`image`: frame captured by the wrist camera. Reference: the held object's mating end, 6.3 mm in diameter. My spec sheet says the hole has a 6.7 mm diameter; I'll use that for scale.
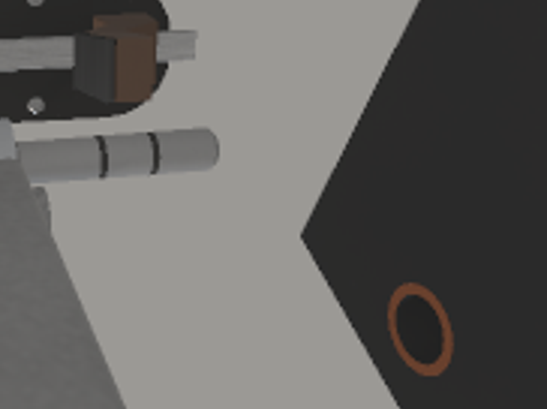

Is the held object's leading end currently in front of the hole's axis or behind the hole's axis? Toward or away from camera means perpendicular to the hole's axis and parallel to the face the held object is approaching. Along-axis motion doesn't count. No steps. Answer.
Behind
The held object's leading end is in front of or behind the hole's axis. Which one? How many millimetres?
Behind, 36.8 mm
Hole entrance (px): x=419, y=329
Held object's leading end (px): x=213, y=148
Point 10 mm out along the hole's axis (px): x=317, y=338
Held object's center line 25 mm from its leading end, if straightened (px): x=45, y=162
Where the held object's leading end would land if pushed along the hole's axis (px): x=224, y=147
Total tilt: 1°
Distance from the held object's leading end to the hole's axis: 43.3 mm
